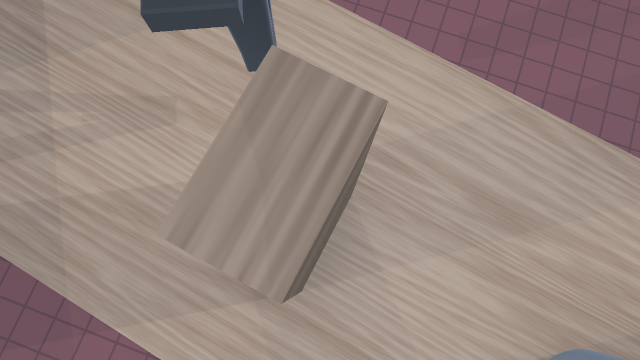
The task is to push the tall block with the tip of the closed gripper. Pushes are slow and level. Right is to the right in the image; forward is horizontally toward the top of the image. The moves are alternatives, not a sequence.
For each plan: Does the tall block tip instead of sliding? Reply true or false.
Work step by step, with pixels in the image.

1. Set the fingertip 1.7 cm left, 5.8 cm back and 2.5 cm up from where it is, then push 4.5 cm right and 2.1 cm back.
Center of mass: (291, 207)
Path: (203, 160) to (323, 215)
The push is 7.9 cm up, and the edge of the base is 1.7 cm past the center of mass.
Tipping takes table friction over about 0.2, and most tables have more.
Answer: true

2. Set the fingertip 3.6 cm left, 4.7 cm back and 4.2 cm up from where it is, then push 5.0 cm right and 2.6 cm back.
Center of mass: (291, 207)
Path: (137, 114) to (282, 190)
The push is 9.6 cm up, and the edge of the base is 1.7 cm past the center of mass.
Tipping takes table friction over about 0.2, and most tables have more.
Answer: true
